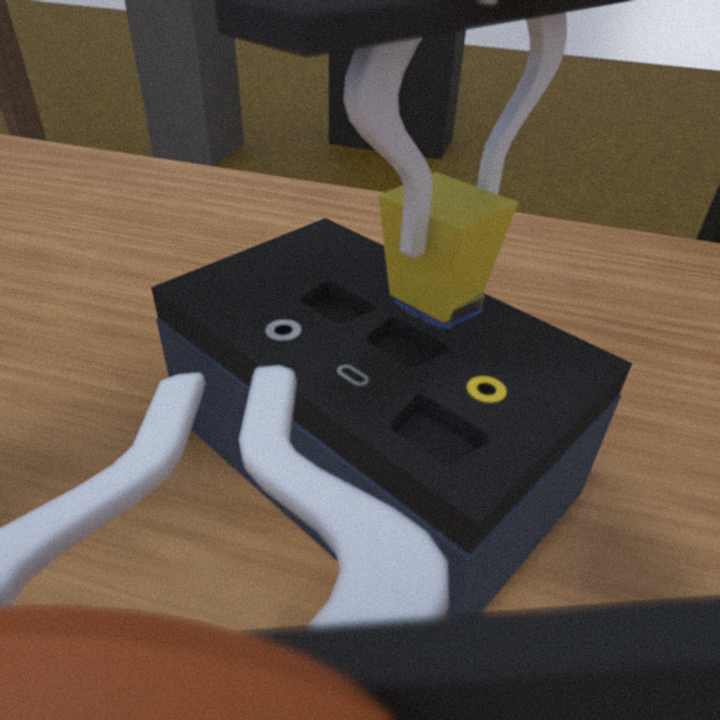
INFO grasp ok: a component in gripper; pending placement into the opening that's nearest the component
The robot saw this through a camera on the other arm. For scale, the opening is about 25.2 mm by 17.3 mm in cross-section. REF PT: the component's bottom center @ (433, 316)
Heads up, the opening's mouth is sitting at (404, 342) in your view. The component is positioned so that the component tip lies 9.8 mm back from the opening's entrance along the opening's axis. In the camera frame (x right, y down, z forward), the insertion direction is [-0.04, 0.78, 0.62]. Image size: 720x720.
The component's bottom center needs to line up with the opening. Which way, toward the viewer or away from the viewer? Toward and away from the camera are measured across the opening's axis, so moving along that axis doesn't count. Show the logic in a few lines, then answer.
Bottom at (433, 316), opening at (404, 342)
Gap along the axis ≈ 9.8 mm
Pushed straight in, it lands at (429, 341)
Its miss has a component of 3.0 px away from the viewer
Scale that way ≈ 1.85 px/mm
Offset = 3.0 / 1.85 = 1.6 mm
Answer: Toward
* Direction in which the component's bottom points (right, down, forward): [-0.04, 0.78, 0.62]
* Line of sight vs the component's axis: 56°
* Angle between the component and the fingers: 0°
